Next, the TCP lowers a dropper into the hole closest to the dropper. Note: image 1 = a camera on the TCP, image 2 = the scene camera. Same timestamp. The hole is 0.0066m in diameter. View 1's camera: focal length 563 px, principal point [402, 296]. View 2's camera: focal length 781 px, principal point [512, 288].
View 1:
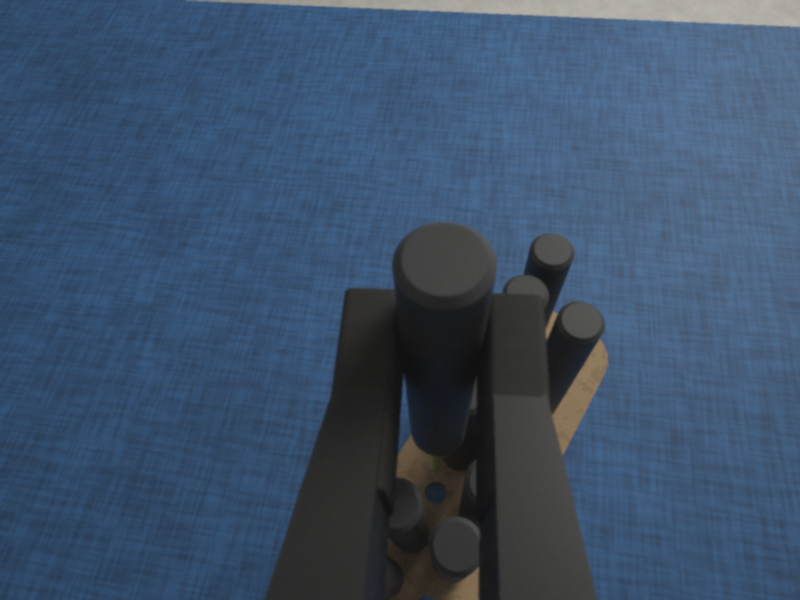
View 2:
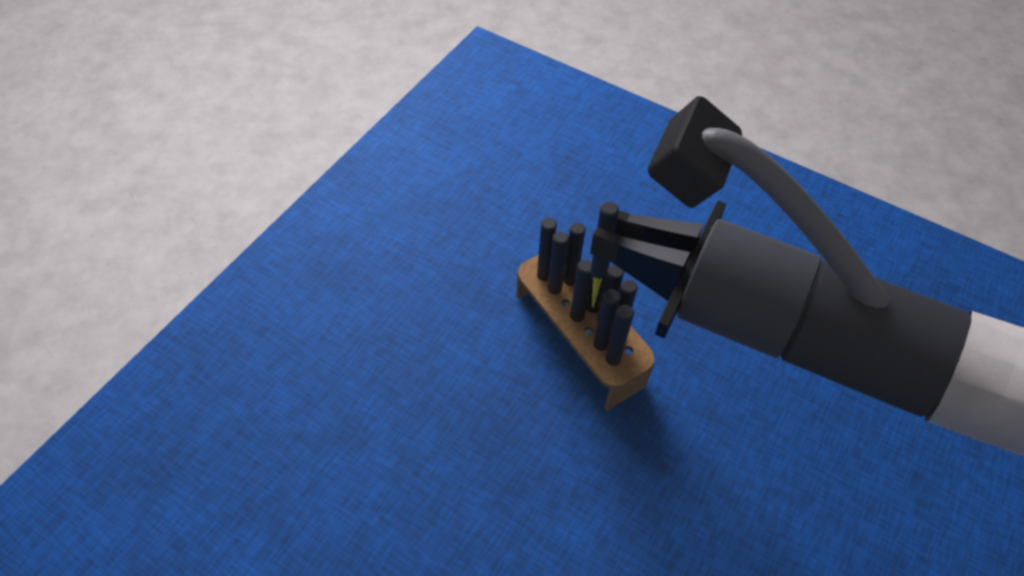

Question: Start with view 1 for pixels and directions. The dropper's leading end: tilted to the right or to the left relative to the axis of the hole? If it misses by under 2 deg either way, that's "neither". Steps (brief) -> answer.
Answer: Leading end at [436, 471]
50 mm back along its center line: [438, 411]
If it were straight, that would be at [433, 416]
The difference has a component of 5.2 px to the right
At about 5.58 px/mm, that's 5.2 / 5.58 = 0.9 mm
Its rear end leans asin(0.9 / 50) = 1° that way, so its leading end points to the left
Answer: neither
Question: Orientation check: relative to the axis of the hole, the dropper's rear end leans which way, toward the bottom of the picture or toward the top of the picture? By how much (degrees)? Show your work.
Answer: Leading end at [436, 471]
50 mm back along its center line: [438, 411]
If it were straight, that would be at [433, 416]
The difference has a component of 5.4 px toward the top of the picture
At about 5.47 px/mm, that's 5.4 / 5.47 = 1.0 mm
Its rear end leans asin(1.0 / 50) = 1° that way, so its leading end points toward the bottom of the picture
Answer: up, 1 deg
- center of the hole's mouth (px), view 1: [435, 492]
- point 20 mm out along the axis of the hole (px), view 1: [434, 481]
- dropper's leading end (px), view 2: [592, 306]
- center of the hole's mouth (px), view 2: [588, 330]
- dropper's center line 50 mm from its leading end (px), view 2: [600, 261]
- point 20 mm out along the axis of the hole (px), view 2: [591, 315]
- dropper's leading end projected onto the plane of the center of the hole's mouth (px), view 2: [588, 329]
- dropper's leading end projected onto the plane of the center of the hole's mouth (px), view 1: [437, 490]
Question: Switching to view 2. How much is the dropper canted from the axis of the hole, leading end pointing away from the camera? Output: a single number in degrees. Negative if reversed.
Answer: -1
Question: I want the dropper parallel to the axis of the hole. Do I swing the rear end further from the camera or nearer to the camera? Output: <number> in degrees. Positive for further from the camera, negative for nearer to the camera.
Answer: -1
